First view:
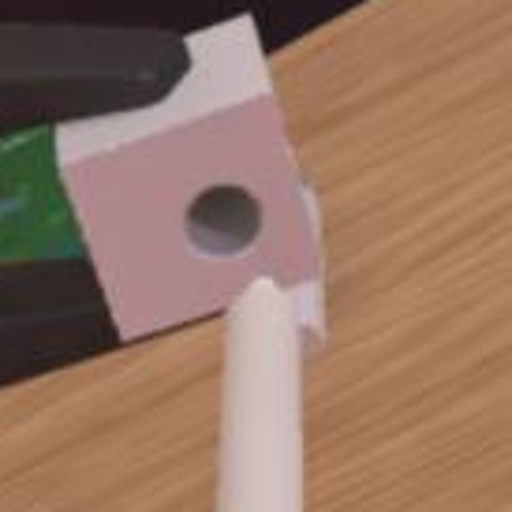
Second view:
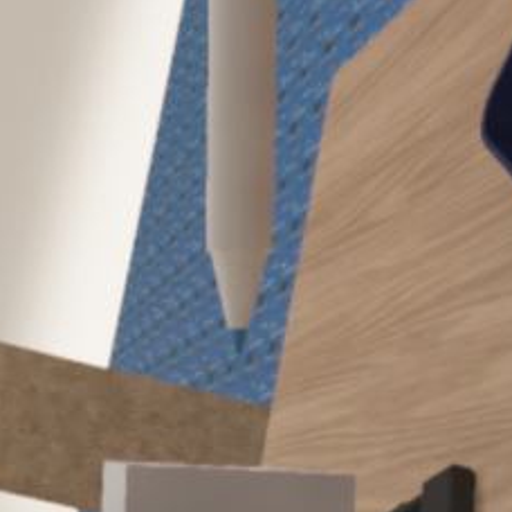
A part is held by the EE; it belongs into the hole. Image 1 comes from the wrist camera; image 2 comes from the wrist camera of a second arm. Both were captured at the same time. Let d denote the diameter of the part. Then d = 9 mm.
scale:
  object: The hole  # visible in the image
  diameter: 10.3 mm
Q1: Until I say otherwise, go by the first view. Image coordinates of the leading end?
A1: [263, 274]
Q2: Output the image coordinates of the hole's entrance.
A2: [223, 223]
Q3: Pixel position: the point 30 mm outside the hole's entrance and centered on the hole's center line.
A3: [243, 320]
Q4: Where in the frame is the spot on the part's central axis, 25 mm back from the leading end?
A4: [262, 360]
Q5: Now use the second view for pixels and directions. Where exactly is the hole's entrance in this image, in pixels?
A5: [225, 466]
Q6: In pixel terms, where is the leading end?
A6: [237, 353]
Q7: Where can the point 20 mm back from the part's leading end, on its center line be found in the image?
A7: [239, 208]
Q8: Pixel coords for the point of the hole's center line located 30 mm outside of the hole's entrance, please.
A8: [234, 246]
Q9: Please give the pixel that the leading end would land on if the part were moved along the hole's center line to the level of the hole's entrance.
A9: [233, 466]
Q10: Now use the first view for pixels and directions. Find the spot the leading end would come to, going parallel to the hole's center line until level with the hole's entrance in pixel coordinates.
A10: [252, 225]
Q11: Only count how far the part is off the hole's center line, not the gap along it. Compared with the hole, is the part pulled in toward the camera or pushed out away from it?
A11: Pushed out
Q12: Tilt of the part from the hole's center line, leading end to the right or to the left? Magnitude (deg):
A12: 6° right
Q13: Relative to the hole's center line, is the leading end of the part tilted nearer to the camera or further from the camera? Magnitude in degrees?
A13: 2° further
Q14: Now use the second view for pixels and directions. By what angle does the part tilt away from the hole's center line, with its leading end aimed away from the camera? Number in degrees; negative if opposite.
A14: 6
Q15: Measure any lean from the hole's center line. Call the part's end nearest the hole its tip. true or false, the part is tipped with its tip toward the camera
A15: false
